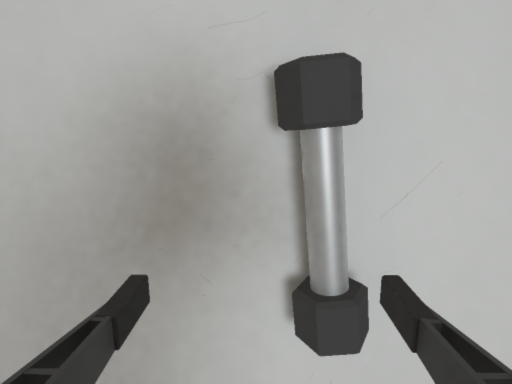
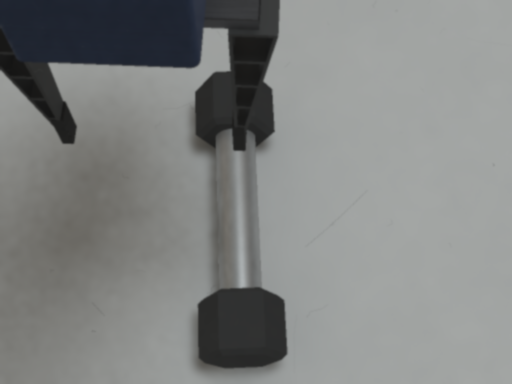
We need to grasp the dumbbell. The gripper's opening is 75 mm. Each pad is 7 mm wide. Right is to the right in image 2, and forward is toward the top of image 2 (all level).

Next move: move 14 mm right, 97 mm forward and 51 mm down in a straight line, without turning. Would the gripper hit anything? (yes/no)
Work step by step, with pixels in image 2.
Path of the gripper's tip: (154, 138) to (196, 30)
Height above the table: 116 mm to 64 mm
Nothing is in the way.
Answer: no
